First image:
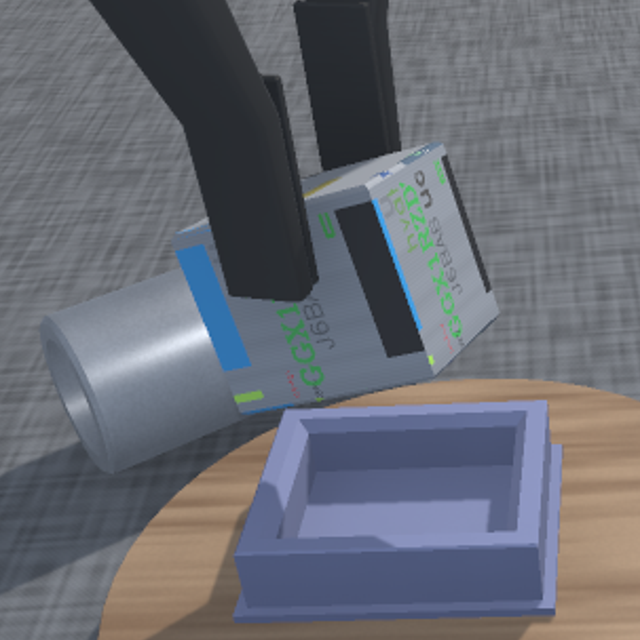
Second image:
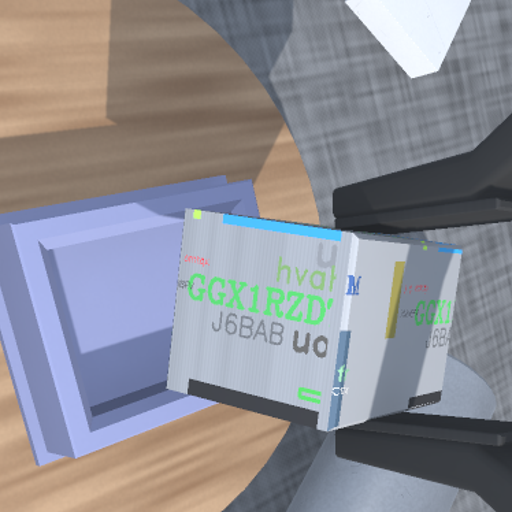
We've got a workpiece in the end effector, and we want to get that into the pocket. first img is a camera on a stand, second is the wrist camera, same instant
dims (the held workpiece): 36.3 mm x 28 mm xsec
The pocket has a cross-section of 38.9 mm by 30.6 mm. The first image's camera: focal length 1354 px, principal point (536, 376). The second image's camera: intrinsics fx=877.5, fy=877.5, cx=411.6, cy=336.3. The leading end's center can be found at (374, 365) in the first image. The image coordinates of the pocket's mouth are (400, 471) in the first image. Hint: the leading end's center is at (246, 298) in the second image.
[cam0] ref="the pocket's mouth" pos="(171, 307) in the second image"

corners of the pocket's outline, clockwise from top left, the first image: (307, 424), (515, 417), (505, 523), (273, 531)
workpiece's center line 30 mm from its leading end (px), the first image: (310, 194)
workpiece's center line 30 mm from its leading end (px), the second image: (398, 328)
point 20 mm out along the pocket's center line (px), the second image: (231, 305)
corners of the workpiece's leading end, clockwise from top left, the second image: (184, 212), (312, 227), (294, 366), (166, 382)
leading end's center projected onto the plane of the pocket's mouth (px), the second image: (175, 301)
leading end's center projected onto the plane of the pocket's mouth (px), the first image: (392, 475)
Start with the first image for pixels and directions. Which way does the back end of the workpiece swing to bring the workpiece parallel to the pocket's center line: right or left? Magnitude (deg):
right, 10°
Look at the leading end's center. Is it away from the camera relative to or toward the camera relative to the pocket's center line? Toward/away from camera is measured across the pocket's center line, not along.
toward
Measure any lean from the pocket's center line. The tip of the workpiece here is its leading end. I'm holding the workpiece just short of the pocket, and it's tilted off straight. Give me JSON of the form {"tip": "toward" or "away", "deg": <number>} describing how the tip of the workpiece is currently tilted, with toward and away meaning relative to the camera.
{"tip": "toward", "deg": 17}
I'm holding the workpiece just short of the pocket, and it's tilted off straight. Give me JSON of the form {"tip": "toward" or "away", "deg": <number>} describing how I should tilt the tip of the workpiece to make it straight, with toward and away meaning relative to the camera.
{"tip": "away", "deg": 17}
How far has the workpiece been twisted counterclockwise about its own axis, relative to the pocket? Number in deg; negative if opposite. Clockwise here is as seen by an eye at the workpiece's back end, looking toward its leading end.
-15
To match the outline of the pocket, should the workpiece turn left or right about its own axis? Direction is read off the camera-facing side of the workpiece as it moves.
right
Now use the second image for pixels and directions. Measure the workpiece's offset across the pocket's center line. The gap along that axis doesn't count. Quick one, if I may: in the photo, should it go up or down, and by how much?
Down, 1.2 mm
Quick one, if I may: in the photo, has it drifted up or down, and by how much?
Up, 1.2 mm
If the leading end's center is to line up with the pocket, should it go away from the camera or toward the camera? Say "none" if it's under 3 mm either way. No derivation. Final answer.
none
